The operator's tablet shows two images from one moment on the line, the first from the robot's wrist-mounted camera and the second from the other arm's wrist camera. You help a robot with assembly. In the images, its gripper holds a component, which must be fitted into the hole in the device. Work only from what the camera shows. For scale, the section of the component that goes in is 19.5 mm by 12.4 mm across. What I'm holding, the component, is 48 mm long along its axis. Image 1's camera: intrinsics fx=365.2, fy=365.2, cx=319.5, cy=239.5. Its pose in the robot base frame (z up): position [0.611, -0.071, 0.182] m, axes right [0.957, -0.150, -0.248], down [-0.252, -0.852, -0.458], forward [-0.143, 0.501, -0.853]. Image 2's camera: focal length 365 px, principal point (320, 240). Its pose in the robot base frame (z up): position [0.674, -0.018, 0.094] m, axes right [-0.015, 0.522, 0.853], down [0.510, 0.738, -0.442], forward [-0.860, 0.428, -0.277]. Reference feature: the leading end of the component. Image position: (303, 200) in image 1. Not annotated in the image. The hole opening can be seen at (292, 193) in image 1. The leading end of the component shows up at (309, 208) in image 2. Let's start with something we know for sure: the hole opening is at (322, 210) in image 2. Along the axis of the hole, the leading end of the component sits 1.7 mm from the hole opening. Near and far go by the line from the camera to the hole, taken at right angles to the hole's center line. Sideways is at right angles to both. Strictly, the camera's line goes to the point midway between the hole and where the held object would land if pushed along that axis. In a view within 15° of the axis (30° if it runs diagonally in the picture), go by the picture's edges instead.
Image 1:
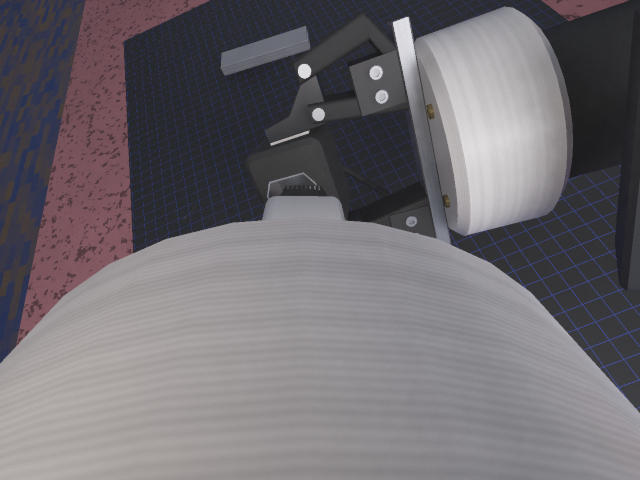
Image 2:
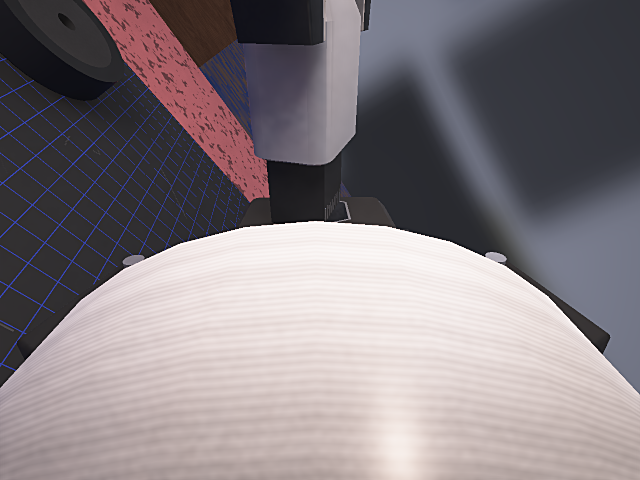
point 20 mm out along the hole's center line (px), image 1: (281, 216)
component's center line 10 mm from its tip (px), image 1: (303, 211)
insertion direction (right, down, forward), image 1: [0.13, -0.52, 0.84]
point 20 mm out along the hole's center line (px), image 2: (323, 133)
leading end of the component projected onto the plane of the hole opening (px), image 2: (309, 215)
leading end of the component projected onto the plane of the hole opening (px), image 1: (304, 198)

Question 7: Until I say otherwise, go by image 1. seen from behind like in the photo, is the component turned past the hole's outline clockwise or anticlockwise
clockwise

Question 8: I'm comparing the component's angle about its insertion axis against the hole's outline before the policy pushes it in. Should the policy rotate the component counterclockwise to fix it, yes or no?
Yes.

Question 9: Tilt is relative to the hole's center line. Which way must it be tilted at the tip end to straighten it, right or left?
right

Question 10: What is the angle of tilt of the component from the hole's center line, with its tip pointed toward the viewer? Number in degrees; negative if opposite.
-6

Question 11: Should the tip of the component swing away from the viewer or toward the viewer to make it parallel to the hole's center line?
toward
